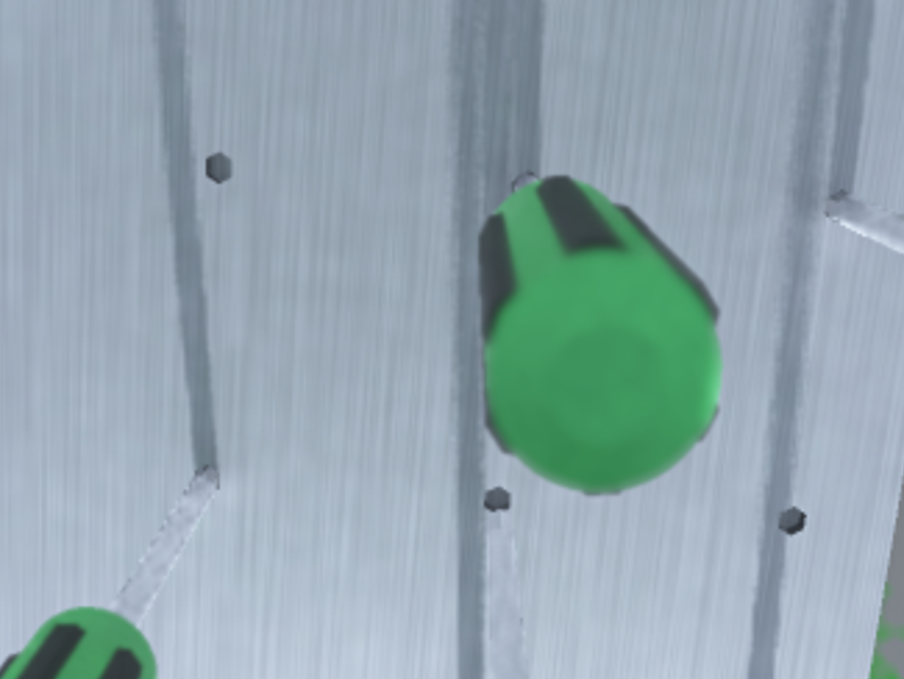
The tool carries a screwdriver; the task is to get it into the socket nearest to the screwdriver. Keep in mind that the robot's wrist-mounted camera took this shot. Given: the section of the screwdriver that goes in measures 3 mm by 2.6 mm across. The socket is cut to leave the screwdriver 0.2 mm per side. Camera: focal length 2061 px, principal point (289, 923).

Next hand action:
It's lined up and straight, so slide it straight in.
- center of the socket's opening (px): (497, 500)
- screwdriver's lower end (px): (498, 522)
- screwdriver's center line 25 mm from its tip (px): (502, 575)
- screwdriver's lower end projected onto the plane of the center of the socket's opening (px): (497, 501)
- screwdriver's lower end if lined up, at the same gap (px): (498, 521)
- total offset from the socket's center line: 0.1 mm
